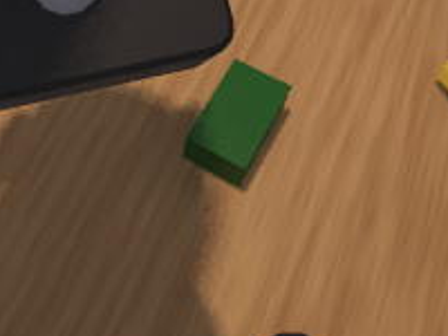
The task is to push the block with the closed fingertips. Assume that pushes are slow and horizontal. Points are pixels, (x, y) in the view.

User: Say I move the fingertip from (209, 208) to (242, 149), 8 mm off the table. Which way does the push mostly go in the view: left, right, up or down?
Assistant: up

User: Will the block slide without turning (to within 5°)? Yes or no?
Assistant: No
